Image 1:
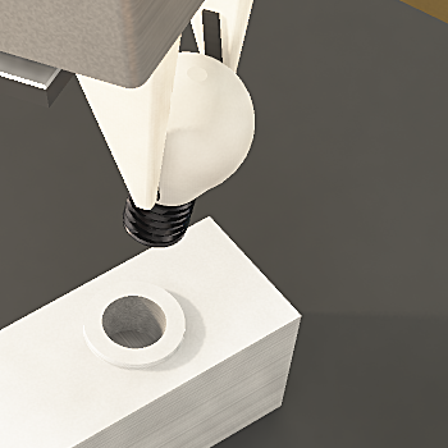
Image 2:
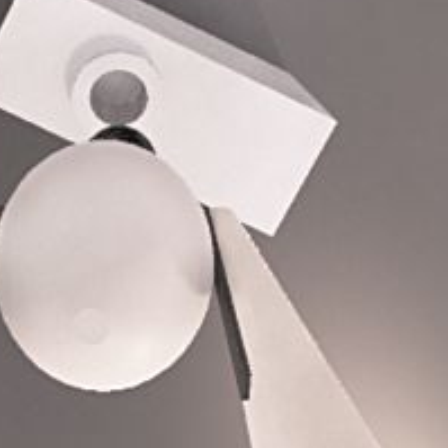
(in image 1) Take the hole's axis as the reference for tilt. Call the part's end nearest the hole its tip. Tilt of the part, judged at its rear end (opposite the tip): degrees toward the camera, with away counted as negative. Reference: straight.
-3°
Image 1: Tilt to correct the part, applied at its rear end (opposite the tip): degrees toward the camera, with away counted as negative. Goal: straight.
3°
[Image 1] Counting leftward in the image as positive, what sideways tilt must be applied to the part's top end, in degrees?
7°
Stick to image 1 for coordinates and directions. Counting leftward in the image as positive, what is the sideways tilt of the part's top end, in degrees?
-7°
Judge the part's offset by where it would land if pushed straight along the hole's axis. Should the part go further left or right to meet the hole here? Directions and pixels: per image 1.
left
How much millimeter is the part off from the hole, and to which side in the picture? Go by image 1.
2.6 mm to the right
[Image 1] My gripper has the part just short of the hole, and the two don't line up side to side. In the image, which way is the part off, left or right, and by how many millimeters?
Right, 2.6 mm
